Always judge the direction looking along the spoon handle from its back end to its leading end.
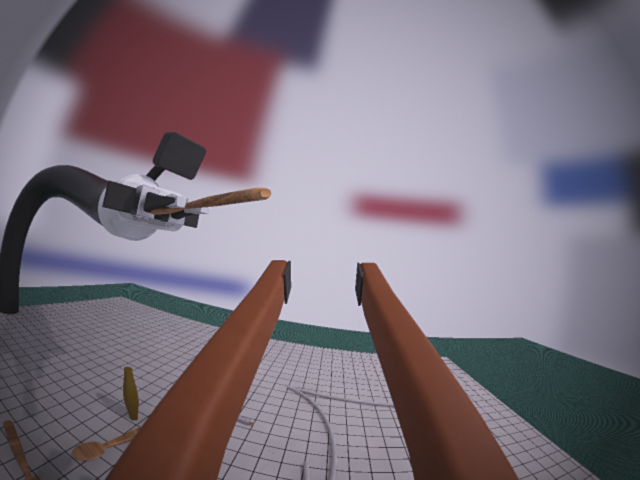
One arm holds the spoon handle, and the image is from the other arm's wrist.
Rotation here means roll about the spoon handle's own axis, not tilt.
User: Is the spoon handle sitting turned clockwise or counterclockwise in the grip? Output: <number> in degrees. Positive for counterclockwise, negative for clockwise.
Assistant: -17.9
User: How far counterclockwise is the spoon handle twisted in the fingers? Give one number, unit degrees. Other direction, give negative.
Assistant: -17.9
